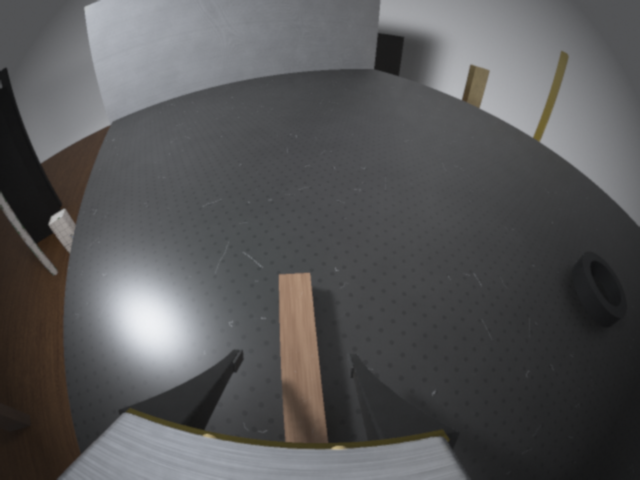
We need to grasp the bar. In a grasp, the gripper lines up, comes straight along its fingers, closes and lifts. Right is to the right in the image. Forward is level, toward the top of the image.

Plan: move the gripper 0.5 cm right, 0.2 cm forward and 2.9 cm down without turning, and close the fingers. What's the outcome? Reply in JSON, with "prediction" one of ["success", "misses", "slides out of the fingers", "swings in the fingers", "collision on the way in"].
{"prediction": "success"}
